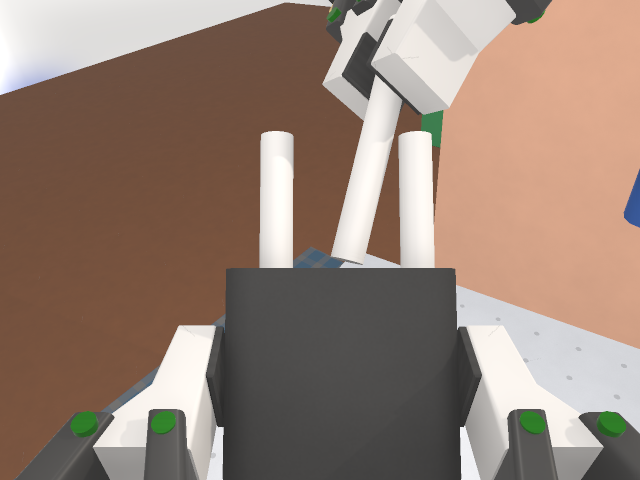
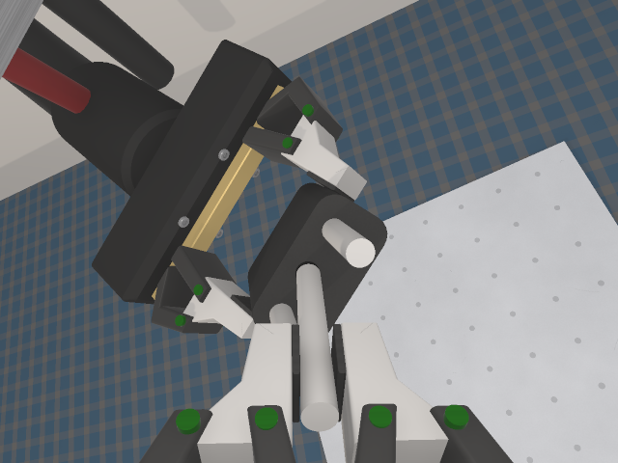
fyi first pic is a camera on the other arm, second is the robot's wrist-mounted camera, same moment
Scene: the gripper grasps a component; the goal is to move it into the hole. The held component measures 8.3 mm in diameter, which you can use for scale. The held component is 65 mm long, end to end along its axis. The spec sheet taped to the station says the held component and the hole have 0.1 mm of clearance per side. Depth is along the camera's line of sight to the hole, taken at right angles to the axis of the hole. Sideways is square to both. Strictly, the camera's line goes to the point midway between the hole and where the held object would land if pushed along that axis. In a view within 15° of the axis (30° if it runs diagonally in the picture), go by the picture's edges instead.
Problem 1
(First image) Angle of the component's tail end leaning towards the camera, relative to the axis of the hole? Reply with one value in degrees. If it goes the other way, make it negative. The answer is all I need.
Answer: -1.7
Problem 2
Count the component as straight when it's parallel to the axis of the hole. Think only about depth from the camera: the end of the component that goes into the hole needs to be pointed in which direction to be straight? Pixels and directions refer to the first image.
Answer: Away from the camera
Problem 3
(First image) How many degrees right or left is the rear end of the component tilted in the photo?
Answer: 13.9° right.
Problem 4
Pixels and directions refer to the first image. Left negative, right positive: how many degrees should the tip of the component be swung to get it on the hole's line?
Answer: 13.9°
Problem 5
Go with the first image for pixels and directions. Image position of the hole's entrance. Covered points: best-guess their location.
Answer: (346, 269)
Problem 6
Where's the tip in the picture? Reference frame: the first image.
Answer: (346, 260)
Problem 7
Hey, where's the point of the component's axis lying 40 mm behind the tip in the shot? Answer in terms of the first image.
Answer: (383, 110)
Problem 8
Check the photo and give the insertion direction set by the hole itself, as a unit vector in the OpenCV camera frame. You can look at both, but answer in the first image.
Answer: [0.00, 1.00, -0.09]
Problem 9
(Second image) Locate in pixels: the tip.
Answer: (308, 274)
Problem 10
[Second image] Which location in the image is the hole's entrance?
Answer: (307, 273)
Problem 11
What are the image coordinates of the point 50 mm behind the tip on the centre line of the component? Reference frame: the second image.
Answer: (316, 371)
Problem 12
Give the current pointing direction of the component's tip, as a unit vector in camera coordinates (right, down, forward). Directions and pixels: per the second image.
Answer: [-0.03, -0.38, 0.92]
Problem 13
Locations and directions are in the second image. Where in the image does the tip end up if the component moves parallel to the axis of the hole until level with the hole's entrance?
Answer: (307, 273)
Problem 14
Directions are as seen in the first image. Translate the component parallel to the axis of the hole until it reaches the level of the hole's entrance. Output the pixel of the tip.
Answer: (346, 269)
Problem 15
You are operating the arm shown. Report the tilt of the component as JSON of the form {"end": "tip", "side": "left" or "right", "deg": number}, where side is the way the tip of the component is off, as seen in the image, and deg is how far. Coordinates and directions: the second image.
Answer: {"end": "tip", "side": "right", "deg": 11.9}
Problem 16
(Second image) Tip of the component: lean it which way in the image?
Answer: Left
